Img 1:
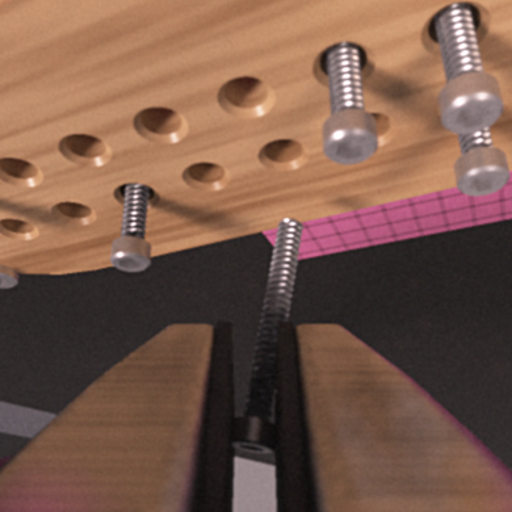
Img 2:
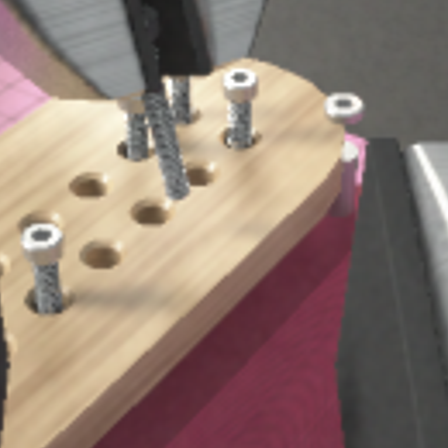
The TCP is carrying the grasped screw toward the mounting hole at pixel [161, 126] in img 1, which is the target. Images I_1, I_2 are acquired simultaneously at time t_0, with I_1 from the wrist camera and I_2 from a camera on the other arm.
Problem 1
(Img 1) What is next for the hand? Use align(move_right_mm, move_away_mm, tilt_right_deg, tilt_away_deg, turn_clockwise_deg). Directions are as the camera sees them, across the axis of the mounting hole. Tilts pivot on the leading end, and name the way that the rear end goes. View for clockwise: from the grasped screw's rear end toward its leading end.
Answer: align(-14.5, -9.3, 10, 0, 0)
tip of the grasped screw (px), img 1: [291, 224]
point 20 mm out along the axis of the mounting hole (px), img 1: [146, 302]
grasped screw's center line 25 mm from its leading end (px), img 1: [253, 440]
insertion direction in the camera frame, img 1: [0.00, -0.91, 0.42]
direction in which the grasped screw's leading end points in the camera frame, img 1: [0.18, -0.89, 0.42]
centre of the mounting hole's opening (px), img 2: [41, 224]
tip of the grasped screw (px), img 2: [178, 193]
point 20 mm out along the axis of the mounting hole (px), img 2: [25, 87]
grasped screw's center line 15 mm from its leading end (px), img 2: [154, 94]
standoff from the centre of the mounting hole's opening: 0.0058 m
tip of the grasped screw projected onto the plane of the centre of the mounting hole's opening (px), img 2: [179, 231]
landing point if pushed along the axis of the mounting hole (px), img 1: [289, 182]
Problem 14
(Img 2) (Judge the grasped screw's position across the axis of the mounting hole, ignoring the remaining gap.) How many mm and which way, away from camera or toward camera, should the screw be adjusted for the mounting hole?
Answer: 3.4 mm away from the camera.
